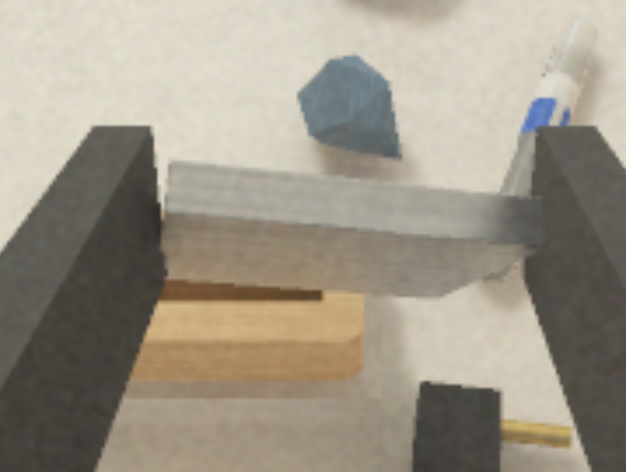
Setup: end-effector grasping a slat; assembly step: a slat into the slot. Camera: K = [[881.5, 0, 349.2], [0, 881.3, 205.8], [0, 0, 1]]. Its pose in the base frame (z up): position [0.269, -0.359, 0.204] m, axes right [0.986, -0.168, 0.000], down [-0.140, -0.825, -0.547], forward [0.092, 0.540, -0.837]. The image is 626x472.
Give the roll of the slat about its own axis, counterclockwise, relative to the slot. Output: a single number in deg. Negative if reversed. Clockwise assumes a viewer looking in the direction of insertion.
0
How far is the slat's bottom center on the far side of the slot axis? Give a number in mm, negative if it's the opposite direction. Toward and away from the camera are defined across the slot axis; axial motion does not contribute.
-14
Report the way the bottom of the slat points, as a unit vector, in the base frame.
[-0.18, 0.34, -0.92]
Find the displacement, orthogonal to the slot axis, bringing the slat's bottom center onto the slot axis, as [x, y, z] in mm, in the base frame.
[-20.4, 12.7, 0.0]
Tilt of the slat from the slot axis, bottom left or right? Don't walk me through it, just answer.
left
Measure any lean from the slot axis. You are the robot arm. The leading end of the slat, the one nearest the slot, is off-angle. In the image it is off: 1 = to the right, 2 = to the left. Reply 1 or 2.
2
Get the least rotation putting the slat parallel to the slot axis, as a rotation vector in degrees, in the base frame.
[-20, -10, 0]
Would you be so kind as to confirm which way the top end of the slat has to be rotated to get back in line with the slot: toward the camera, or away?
Away
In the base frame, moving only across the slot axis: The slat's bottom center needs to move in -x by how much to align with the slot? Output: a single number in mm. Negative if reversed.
20
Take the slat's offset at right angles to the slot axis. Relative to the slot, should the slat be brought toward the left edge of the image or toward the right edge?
It should be brought toward the left edge.
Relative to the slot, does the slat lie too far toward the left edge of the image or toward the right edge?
It lies too far toward the right edge.
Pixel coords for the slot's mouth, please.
(198, 283)
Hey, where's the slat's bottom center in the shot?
(301, 270)
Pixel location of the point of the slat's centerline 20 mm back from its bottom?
(325, 246)
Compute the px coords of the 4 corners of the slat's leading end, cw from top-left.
(159, 239), (436, 263), (436, 299), (155, 278)
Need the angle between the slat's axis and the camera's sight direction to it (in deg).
15
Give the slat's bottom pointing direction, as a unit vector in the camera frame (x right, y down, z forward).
[-0.23, 0.25, 0.94]
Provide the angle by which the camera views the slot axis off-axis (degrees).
30
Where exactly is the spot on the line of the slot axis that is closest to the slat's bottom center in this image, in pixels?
(181, 226)
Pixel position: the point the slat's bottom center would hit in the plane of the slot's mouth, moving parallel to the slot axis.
(306, 324)
